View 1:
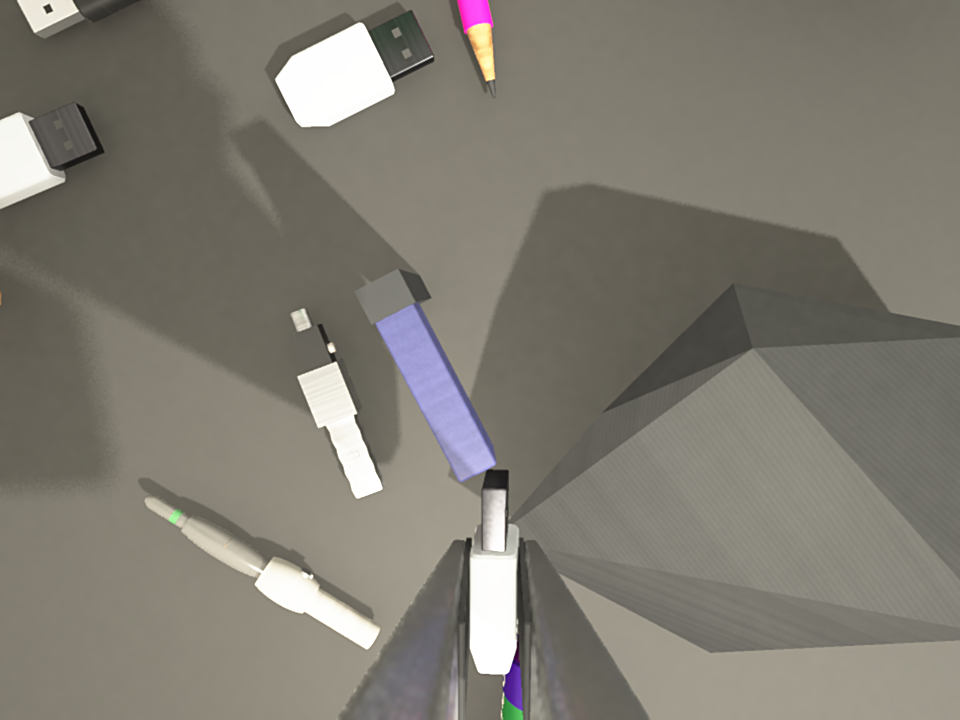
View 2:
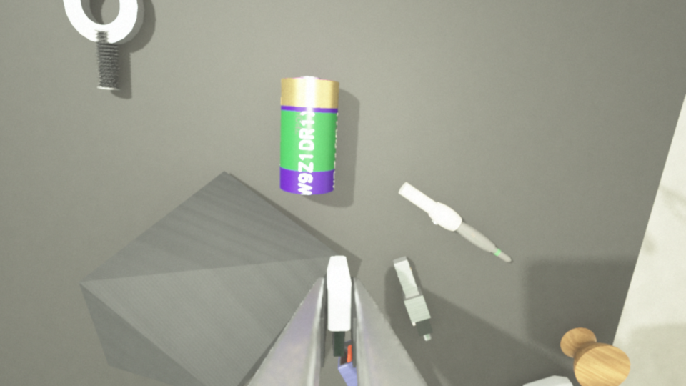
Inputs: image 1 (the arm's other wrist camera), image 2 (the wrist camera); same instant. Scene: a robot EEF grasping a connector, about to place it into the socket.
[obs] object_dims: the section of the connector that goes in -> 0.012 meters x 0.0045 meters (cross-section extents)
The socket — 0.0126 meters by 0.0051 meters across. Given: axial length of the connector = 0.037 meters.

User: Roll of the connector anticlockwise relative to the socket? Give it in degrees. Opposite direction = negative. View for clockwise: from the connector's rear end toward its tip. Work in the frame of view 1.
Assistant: 7

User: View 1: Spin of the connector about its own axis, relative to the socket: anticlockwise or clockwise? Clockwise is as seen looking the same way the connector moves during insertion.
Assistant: anticlockwise

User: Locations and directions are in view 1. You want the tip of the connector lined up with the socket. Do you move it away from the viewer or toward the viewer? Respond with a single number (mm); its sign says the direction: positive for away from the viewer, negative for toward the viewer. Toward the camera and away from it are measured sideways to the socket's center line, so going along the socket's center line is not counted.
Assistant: 1.0

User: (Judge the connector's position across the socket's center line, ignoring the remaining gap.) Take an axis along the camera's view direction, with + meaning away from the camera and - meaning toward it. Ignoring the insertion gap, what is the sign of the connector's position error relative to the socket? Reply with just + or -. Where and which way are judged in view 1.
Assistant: -

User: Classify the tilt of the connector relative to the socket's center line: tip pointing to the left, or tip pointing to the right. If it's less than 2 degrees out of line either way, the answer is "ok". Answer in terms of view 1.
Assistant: right

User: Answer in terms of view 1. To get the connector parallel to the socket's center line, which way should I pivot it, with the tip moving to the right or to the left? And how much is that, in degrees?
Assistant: 27 degrees left

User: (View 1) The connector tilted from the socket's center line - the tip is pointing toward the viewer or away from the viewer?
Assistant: toward
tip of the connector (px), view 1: [495, 478]
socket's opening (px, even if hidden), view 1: [477, 464]
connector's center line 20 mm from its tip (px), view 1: [495, 578]
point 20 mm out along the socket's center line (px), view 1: [525, 554]
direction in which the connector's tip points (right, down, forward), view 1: [0.01, -0.99, -0.17]
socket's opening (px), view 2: [346, 352]
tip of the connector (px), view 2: [338, 347]
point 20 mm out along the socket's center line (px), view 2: [323, 312]
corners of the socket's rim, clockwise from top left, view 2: [341, 344], [352, 340], [352, 360], [340, 365]
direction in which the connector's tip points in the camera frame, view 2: [-0.01, 0.99, 0.17]
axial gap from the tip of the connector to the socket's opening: 3.8 mm
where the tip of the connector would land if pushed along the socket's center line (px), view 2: [342, 355]
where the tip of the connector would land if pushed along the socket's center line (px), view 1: [486, 460]

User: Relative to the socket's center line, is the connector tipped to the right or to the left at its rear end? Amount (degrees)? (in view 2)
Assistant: 27 degrees right

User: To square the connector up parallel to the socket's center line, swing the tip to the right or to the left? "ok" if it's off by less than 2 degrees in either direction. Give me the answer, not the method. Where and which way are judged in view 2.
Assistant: right

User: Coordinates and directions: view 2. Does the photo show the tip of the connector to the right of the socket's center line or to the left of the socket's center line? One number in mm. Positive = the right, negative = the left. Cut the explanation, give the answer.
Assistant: -2.0

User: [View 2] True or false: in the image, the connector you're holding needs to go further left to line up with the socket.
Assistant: False
